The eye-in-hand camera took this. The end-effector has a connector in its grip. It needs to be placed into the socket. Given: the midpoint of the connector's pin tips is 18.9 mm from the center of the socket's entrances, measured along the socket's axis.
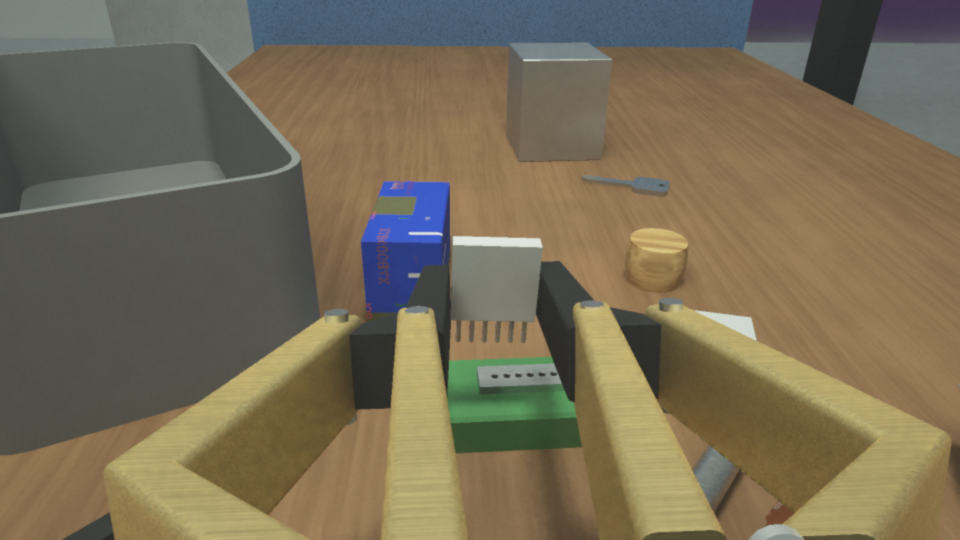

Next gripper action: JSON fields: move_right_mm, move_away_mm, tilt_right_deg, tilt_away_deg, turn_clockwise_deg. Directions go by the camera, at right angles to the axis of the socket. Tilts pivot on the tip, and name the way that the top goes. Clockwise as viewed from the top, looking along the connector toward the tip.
{"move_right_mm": 9.9, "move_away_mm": 10.6, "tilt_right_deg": -2, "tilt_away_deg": 0, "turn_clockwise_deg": -3}

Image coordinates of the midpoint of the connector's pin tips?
x=490, y=341

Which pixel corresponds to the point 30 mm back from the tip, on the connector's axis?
x=497, y=241

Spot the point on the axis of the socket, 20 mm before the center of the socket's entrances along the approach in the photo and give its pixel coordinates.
x=527, y=318

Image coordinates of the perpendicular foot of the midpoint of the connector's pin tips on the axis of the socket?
x=527, y=321

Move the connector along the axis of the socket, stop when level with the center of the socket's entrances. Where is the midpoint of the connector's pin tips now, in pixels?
x=489, y=396
